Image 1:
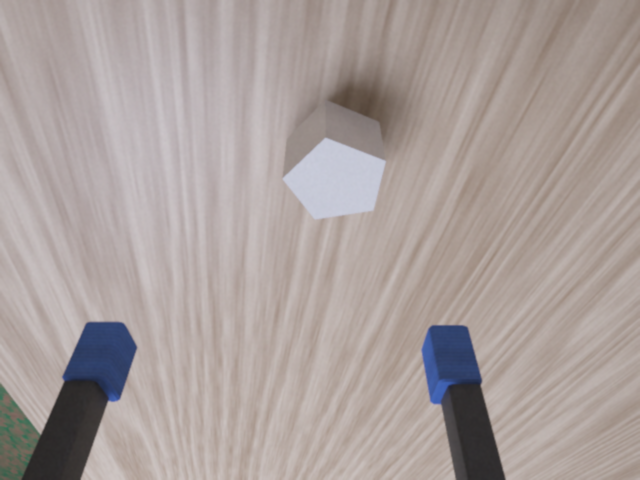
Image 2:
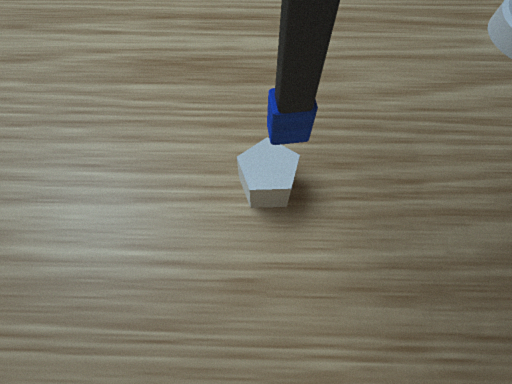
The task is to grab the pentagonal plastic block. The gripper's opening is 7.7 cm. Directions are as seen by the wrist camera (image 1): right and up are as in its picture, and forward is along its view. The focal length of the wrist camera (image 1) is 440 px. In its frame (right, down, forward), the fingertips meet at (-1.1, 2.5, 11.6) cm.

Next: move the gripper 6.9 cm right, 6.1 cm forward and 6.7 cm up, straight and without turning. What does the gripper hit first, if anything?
The pentagonal plastic block

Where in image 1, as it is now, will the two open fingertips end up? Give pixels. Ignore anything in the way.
(369, 136) and (560, 138)

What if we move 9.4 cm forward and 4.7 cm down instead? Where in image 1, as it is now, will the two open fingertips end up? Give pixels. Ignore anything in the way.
(216, 389) and (377, 391)

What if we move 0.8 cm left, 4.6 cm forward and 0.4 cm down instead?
(164, 318) and (373, 320)
